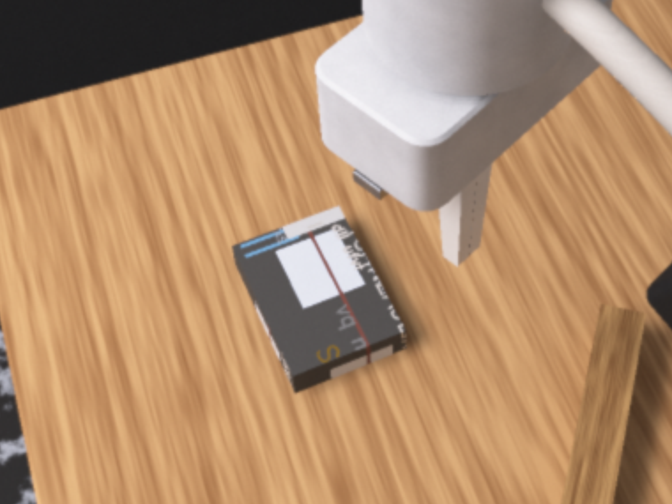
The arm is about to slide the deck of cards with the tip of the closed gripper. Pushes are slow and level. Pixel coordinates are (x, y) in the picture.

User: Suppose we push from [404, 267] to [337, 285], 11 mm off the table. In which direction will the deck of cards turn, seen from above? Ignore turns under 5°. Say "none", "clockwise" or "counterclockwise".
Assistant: none
